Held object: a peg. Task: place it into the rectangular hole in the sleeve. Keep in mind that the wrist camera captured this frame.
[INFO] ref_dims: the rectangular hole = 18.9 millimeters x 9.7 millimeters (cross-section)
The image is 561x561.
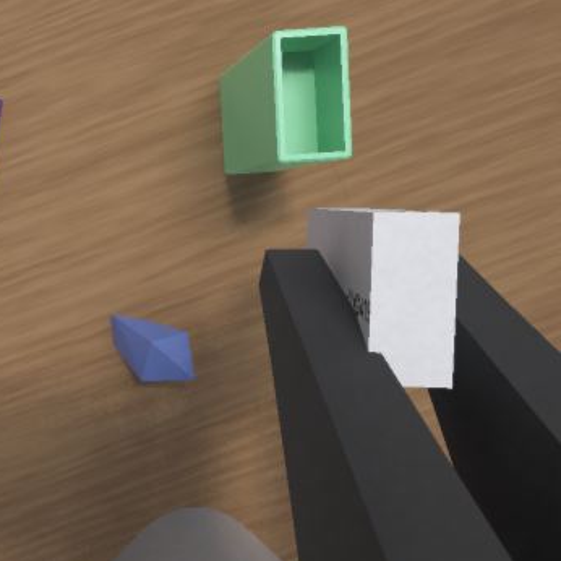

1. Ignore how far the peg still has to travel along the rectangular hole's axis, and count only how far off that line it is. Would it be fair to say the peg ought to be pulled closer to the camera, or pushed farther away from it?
pushed
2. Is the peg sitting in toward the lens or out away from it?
in
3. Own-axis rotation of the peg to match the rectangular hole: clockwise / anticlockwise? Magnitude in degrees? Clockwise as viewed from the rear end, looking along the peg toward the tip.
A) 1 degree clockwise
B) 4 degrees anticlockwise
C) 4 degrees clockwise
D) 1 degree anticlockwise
B
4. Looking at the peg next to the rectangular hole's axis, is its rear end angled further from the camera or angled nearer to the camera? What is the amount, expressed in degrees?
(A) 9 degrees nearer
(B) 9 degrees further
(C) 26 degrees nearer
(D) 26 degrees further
A
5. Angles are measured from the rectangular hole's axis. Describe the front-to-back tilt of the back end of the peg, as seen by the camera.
Leaning toward the camera
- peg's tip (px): (332, 265)
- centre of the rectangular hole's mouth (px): (312, 94)
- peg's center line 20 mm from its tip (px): (359, 276)
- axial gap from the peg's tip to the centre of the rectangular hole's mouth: 12.3 mm
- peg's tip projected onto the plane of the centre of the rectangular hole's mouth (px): (308, 260)
